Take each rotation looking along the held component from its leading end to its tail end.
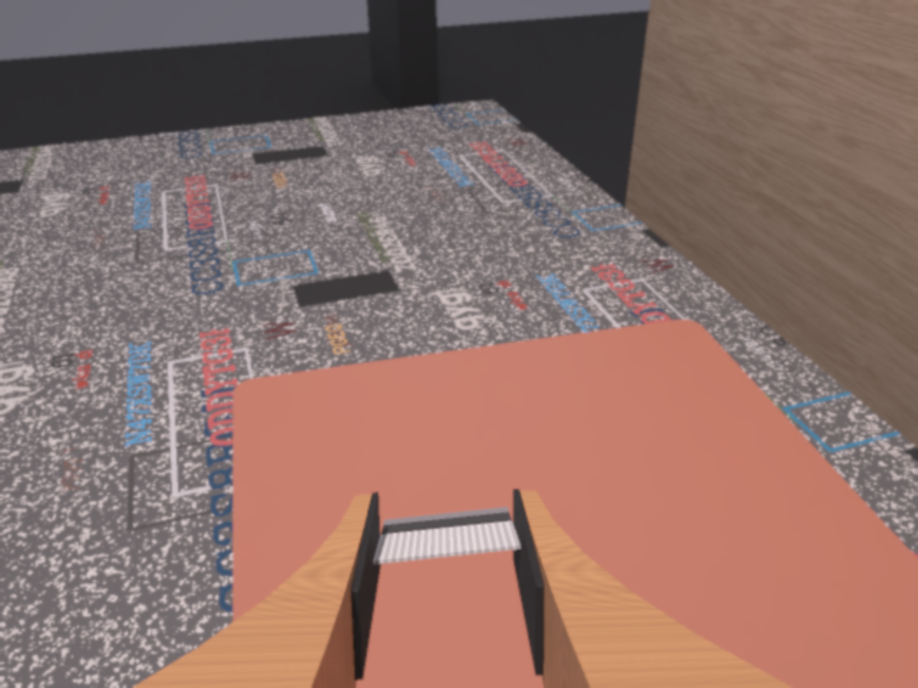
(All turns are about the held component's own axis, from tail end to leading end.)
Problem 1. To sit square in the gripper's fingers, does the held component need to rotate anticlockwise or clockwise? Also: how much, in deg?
5° anticlockwise
